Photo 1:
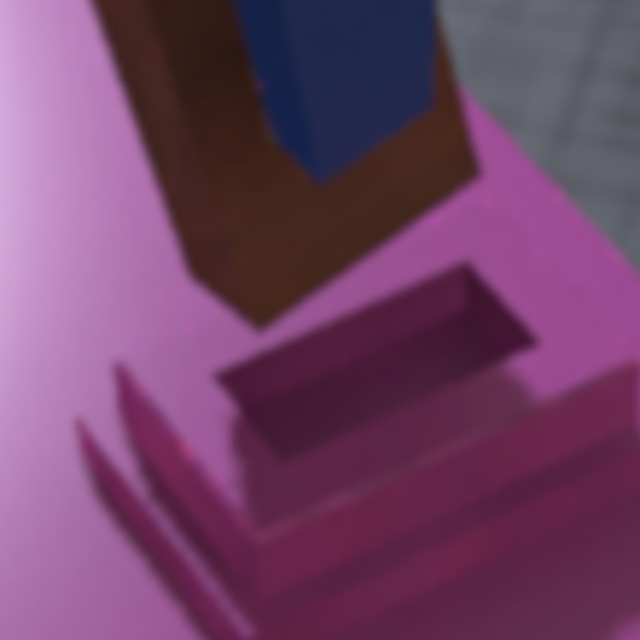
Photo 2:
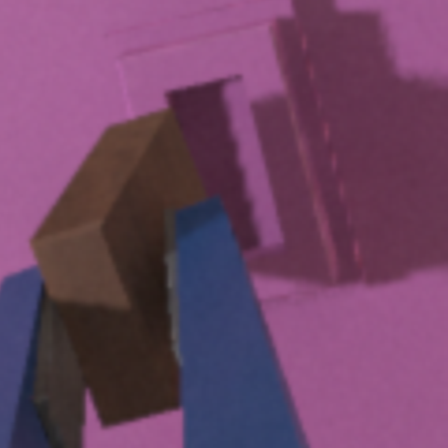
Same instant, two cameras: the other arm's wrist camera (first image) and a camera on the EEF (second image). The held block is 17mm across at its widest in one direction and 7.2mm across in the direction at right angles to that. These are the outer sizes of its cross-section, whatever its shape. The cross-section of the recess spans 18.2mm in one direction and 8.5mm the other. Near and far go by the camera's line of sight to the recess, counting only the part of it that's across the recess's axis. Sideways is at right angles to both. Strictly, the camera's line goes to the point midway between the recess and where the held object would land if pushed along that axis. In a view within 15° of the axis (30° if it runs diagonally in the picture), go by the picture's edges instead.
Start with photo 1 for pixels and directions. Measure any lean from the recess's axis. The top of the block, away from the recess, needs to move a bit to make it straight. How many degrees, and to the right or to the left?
12° to the right

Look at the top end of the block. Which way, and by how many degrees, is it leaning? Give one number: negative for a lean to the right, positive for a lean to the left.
+12°

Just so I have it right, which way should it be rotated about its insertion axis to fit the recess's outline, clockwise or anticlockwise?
Clockwise

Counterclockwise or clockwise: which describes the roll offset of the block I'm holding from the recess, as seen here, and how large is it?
Counterclockwise, 6°.

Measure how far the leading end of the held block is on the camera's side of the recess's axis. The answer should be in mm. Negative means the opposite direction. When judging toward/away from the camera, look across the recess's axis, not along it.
-4.1

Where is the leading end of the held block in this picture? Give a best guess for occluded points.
(337, 232)

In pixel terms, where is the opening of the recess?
(376, 358)

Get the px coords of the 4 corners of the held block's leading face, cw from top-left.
(201, 282), (409, 137), (473, 182), (262, 332)

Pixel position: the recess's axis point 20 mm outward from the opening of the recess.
(371, 109)

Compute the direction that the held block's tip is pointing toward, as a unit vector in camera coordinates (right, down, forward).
[0.23, 0.64, 0.73]

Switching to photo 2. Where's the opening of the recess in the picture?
(224, 171)

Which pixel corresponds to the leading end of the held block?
(171, 193)

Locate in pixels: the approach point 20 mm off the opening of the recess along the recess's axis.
(198, 223)

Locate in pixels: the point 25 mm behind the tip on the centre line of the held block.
(104, 321)

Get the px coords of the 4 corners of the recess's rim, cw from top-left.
(163, 91), (242, 74), (286, 253), (206, 269)

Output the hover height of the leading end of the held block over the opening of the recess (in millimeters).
6.6 mm

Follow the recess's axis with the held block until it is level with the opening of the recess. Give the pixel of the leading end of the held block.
(180, 178)

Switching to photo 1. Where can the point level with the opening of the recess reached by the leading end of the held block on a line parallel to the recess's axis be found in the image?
(340, 310)

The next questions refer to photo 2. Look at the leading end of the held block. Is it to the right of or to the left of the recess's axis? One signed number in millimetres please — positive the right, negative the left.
-3.5

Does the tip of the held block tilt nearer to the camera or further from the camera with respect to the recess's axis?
nearer

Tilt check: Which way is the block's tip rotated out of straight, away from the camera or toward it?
The tip is rotated 12° toward the camera.
